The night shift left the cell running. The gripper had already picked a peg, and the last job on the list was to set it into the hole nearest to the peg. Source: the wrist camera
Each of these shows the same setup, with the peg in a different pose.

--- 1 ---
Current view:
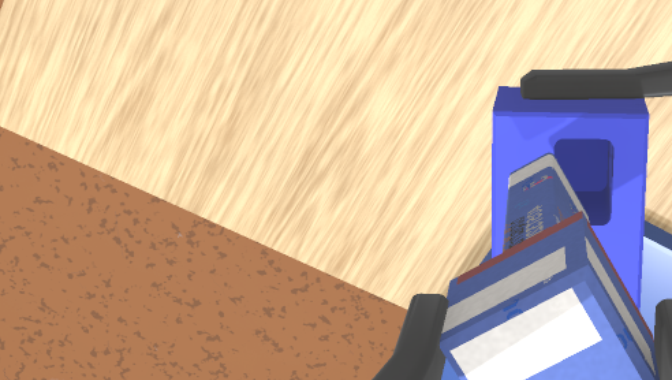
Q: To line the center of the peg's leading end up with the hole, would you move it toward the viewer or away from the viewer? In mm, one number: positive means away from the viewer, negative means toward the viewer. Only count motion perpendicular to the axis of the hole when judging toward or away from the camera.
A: -0.3

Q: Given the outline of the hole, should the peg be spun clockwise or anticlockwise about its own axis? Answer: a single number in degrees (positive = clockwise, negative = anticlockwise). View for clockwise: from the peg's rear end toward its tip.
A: 30

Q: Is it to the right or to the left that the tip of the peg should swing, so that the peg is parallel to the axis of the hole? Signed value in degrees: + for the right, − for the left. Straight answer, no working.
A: 1
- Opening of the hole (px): (582, 182)
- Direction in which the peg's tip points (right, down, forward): [0.01, -0.34, 0.94]

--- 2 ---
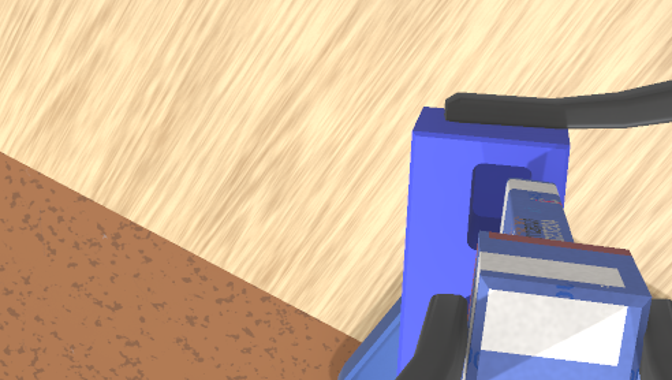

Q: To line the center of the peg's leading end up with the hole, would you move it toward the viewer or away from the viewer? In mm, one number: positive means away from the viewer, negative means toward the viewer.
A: -0.4

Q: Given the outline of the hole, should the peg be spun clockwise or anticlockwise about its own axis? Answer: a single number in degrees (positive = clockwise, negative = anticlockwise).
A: -3

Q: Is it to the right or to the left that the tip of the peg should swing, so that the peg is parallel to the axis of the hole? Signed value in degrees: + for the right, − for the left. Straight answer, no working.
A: 2
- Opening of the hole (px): (499, 209)
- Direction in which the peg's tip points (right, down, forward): [-0.04, -0.28, 0.96]

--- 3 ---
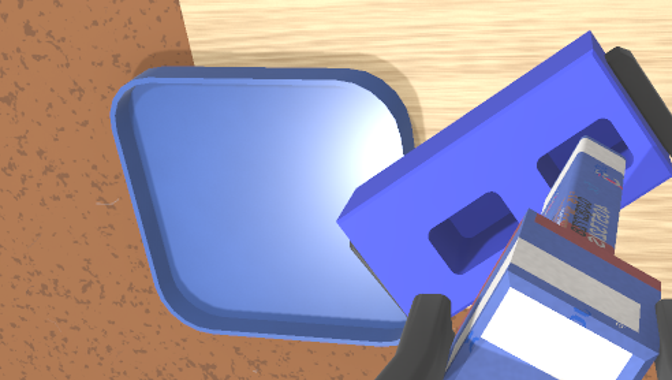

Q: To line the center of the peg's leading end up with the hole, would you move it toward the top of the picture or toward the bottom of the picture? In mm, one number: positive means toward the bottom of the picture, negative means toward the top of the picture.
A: 0.2

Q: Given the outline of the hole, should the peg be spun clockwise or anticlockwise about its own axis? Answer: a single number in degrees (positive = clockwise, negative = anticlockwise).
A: 27

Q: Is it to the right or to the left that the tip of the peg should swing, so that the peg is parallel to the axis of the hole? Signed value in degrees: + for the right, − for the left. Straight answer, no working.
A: -5
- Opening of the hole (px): (585, 162)
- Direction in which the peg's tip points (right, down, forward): [0.11, -0.38, 0.92]

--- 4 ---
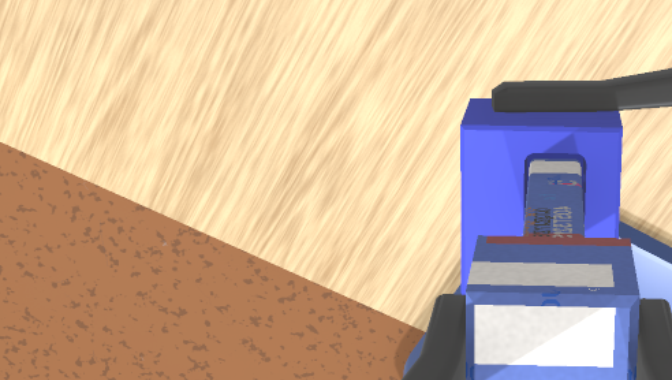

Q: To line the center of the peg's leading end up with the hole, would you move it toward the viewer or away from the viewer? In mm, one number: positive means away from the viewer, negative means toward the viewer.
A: 0.0

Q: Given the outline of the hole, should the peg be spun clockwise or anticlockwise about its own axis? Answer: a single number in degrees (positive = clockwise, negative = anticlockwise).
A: 0

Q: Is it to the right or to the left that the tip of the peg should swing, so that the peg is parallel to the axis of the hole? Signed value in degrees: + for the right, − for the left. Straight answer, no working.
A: 0
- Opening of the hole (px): (554, 198)
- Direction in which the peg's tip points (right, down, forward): [0.03, -0.33, 0.94]
